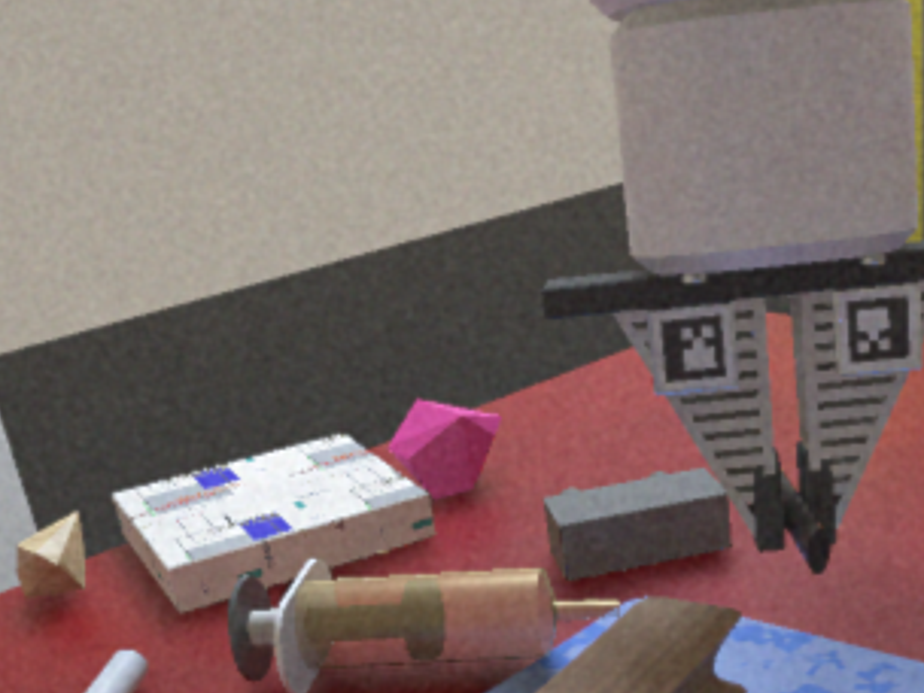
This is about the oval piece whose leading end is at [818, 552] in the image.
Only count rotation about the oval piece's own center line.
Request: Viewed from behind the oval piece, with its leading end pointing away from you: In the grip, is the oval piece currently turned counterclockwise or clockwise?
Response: counterclockwise
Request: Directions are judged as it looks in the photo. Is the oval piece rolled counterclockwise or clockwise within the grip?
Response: clockwise
